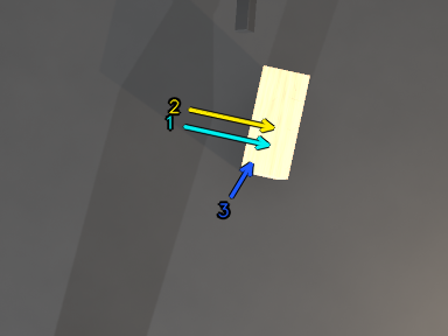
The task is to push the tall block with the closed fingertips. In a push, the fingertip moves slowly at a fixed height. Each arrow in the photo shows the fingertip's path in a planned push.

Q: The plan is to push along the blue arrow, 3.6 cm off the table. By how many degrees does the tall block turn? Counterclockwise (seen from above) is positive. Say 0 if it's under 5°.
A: 0
